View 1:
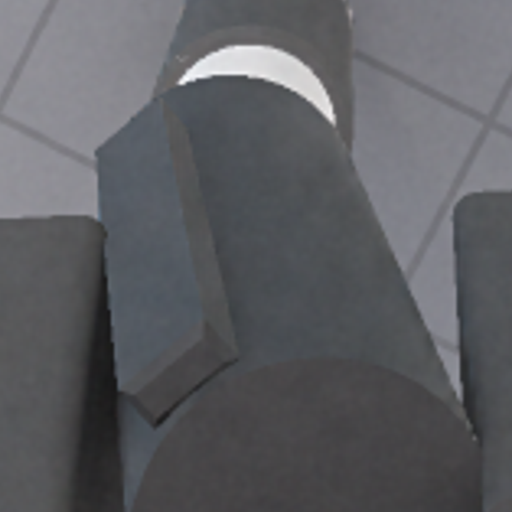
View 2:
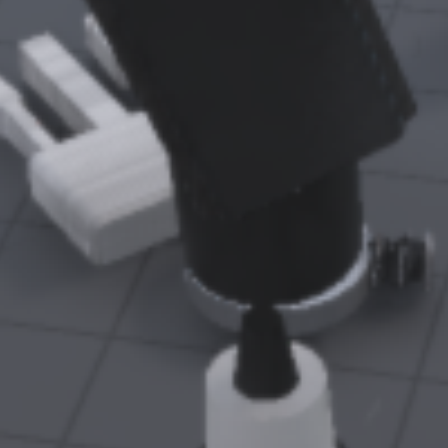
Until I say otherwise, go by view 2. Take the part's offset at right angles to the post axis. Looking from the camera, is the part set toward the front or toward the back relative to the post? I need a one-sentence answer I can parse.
It is set toward the back.
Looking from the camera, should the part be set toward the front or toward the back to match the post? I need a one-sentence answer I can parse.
It should be set toward the front.
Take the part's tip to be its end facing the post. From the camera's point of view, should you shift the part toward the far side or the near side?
The near side
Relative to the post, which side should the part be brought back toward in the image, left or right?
Left
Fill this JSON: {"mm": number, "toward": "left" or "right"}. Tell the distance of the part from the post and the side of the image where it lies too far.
{"mm": 1.4, "toward": "right"}
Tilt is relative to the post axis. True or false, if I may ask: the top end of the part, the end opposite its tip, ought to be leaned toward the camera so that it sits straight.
False
